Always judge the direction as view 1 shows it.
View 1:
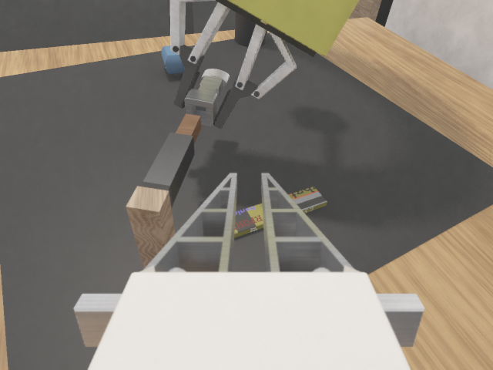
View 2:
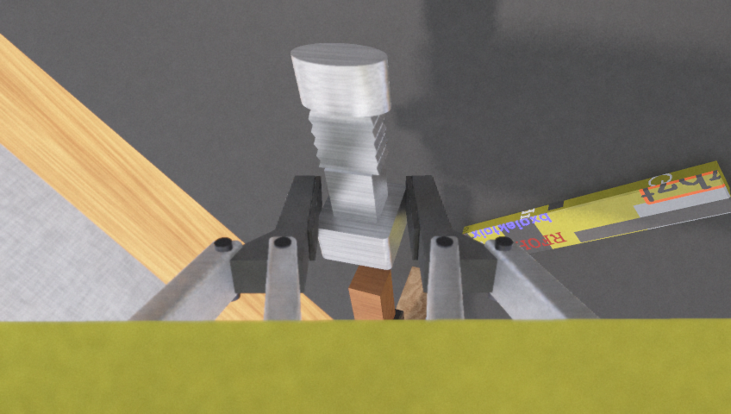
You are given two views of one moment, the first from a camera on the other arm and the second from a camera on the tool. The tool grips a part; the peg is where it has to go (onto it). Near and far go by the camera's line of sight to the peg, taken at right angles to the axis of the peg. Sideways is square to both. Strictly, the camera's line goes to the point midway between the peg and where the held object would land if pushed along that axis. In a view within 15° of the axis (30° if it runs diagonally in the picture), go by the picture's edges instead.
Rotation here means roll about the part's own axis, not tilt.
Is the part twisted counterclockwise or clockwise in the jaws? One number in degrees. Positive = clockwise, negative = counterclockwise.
-17
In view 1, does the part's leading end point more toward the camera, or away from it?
Toward
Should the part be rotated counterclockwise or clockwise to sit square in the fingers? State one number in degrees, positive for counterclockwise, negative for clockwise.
-17
